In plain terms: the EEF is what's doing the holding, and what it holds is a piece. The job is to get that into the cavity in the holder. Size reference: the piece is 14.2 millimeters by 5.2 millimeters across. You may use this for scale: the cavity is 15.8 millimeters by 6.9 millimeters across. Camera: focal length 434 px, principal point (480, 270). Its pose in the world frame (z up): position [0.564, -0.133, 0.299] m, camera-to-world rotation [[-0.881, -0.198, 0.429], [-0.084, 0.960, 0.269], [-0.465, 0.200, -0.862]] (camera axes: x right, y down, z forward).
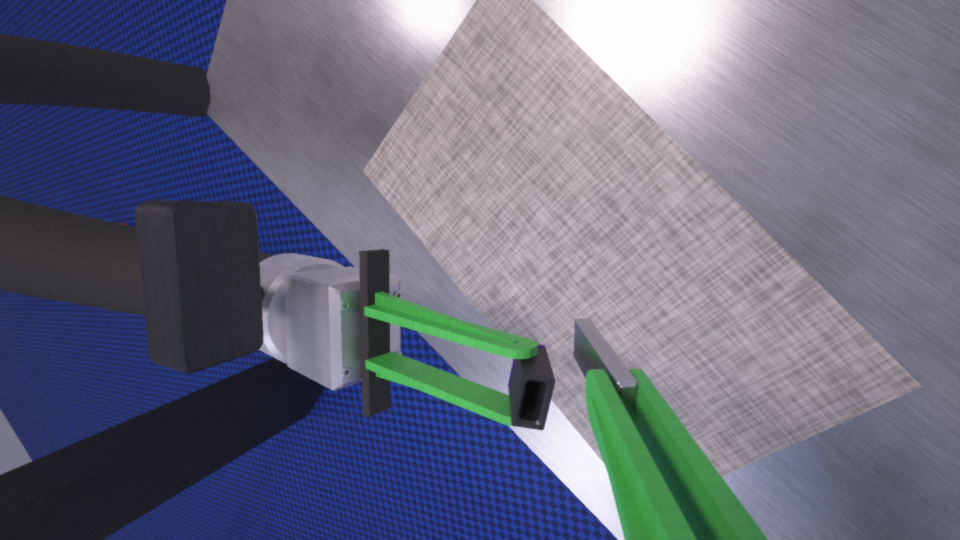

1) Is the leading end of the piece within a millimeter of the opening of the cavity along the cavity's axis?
Yes
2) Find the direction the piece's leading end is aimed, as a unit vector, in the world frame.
[0.51, -0.01, -0.86]
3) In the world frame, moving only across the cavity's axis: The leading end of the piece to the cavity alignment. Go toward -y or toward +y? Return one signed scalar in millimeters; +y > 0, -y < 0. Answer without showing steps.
26.5
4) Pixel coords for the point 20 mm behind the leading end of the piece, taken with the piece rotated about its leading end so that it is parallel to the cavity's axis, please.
(595, 365)
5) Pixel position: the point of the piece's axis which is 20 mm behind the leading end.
(600, 366)
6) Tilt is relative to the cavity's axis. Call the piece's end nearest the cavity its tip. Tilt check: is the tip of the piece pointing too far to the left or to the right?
left
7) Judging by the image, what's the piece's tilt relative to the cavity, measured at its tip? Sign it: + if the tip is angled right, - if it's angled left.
-4°
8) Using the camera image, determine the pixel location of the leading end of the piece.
(581, 337)
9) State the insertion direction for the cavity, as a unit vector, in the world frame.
[0.45, 0.00, -0.89]
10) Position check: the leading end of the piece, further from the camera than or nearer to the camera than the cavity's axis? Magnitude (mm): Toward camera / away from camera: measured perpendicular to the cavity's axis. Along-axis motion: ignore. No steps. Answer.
19.3 mm nearer
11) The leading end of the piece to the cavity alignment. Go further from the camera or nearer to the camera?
Further
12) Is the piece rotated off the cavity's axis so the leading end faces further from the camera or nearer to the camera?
Nearer
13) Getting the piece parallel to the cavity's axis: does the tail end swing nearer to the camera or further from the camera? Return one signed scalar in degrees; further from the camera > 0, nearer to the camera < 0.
-2
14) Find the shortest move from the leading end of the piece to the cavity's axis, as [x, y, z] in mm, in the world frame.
[11.5, 26.5, 5.8]
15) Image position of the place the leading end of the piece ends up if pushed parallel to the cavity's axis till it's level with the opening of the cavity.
(580, 336)
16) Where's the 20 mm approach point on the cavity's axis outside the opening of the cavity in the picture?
(539, 439)
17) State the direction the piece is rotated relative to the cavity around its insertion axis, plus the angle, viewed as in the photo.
counterclockwise, 11°
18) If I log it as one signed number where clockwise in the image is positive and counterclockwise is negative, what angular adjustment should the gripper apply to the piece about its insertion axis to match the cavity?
11°
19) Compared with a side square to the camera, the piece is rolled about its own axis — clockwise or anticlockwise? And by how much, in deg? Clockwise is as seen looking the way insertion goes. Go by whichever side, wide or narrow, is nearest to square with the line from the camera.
31° clockwise
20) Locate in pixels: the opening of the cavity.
(533, 402)
